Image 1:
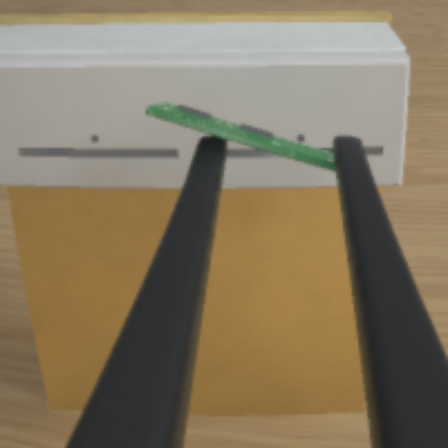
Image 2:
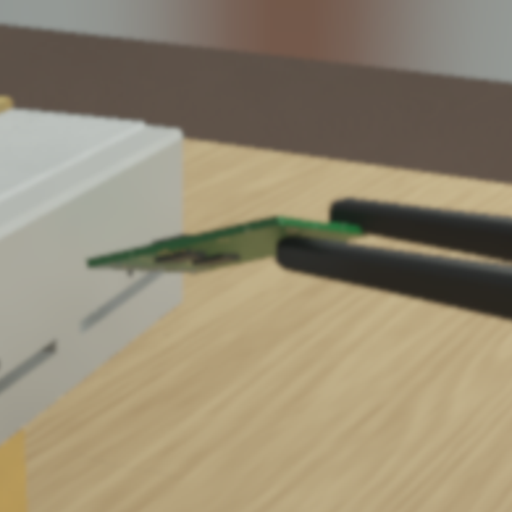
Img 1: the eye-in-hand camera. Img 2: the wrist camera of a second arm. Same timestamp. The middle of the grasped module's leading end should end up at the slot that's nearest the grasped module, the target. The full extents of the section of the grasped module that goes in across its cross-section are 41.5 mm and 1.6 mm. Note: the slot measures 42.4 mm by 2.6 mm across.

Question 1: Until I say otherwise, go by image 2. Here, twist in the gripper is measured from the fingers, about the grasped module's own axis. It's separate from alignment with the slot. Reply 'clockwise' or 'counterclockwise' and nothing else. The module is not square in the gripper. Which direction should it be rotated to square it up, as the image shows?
counterclockwise
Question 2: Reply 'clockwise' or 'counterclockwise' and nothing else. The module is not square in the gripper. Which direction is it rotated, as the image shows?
clockwise
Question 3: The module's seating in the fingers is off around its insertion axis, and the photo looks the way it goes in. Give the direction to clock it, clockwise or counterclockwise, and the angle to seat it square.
counterclockwise, 17°
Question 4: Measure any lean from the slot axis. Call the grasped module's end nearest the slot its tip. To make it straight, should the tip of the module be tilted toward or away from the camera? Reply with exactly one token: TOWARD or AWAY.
TOWARD
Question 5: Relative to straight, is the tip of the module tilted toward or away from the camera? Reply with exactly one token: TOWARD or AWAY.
AWAY
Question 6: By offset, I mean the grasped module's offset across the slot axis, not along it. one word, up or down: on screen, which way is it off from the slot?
up
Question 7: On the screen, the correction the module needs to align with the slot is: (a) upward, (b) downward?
(b) downward
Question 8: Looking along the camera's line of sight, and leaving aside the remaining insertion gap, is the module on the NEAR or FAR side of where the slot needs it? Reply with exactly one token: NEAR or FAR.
NEAR
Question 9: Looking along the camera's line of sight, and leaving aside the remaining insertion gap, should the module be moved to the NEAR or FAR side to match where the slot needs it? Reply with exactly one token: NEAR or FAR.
FAR
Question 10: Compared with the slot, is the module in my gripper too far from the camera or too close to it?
It's too close to the camera.
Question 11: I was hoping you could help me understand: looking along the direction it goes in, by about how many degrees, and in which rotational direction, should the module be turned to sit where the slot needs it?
18° counterclockwise
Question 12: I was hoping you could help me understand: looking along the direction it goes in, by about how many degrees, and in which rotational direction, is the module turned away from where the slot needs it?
18° clockwise
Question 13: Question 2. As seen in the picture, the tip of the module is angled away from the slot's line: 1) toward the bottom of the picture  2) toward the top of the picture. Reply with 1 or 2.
1
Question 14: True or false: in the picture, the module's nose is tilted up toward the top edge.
False
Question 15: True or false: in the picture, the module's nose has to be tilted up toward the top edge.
True
